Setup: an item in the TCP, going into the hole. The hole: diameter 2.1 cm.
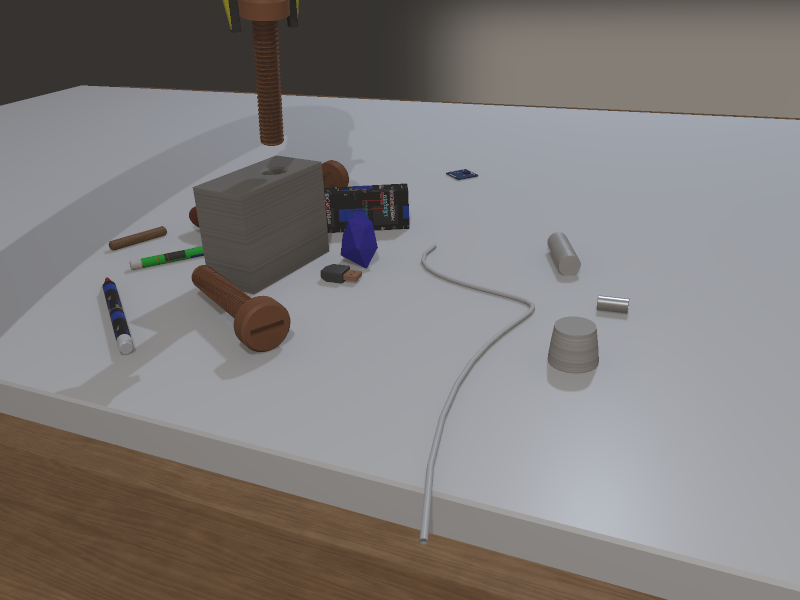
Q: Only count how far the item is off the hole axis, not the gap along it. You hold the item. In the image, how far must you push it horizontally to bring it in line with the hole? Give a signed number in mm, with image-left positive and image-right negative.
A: +1.5 mm
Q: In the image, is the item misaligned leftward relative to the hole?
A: No
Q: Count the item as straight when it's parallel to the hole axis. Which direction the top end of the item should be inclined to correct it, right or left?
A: It should be inclined to the left.
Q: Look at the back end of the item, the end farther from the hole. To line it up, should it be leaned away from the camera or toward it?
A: Away
